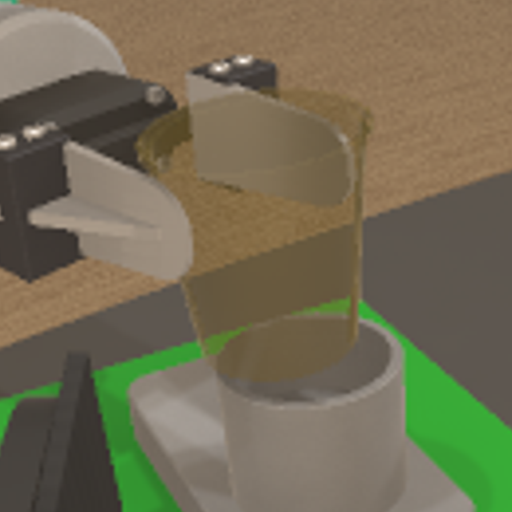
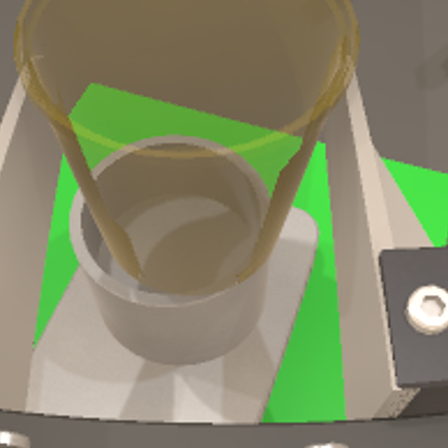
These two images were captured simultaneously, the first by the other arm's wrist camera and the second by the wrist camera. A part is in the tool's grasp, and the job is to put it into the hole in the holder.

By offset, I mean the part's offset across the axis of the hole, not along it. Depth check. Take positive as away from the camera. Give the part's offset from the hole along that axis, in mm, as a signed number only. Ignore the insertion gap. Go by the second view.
-5

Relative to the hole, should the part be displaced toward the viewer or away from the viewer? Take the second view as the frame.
Away from the viewer

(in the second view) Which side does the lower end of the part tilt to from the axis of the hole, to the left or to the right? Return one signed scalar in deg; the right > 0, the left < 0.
-2

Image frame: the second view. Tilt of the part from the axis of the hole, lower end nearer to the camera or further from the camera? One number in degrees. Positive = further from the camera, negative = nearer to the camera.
0
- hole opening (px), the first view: (309, 356)
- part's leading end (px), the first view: (279, 338)
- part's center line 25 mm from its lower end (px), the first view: (267, 245)
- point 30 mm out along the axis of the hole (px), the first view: (300, 244)
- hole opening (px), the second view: (169, 213)
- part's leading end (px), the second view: (191, 215)
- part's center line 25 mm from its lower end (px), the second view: (189, 140)
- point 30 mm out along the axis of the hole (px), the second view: (157, 125)
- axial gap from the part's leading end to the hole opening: 6 mm
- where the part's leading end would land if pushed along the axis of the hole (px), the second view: (192, 229)
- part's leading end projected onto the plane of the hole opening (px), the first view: (281, 359)

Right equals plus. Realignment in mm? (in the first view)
7 mm

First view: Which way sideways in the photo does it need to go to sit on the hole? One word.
right
